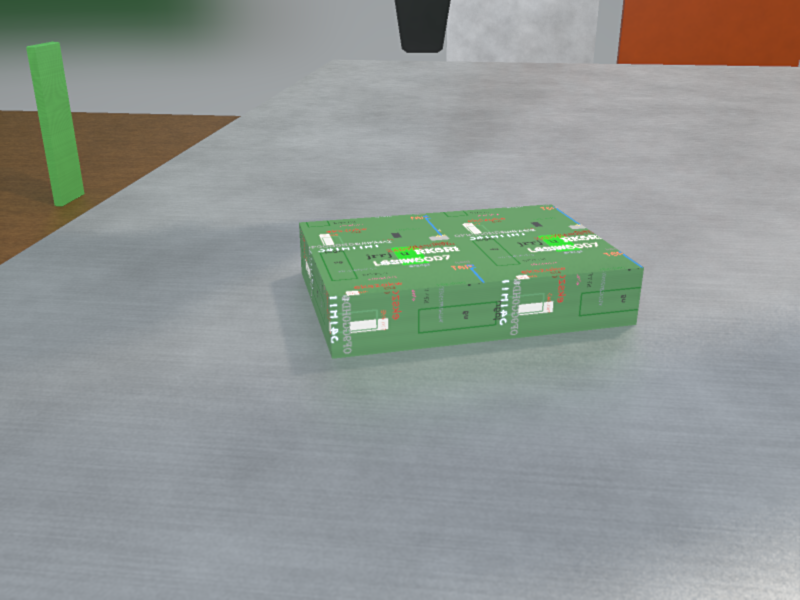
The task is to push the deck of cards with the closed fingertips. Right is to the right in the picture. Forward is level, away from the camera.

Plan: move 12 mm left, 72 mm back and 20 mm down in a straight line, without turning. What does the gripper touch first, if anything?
Nothing
